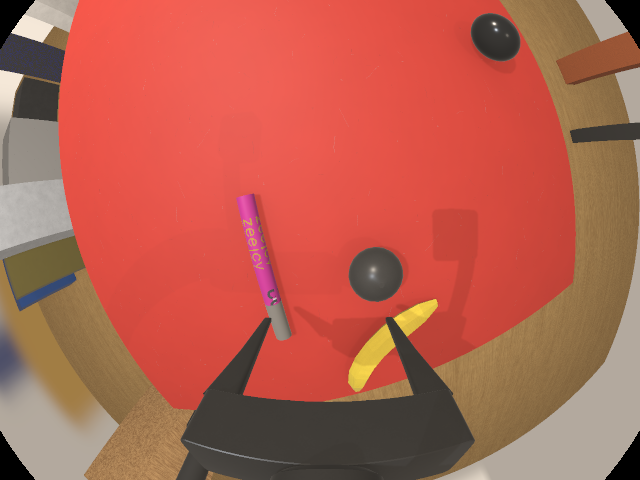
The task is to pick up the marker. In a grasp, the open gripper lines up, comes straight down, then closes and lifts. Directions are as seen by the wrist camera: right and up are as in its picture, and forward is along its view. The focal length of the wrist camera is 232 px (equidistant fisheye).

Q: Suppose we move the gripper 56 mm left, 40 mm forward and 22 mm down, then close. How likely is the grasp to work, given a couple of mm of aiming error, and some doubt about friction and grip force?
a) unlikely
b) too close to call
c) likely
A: b

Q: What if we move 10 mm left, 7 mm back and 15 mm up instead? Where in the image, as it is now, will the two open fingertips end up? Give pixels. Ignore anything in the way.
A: (256, 303) and (376, 304)

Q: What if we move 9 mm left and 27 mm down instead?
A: (262, 348) and (371, 349)

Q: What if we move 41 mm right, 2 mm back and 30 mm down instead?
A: (322, 355) and (427, 348)

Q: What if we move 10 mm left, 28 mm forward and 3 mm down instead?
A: (267, 312) and (366, 312)

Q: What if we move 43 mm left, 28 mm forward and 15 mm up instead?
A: (232, 292) and (329, 294)

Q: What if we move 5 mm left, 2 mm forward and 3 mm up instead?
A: (265, 315) and (378, 315)
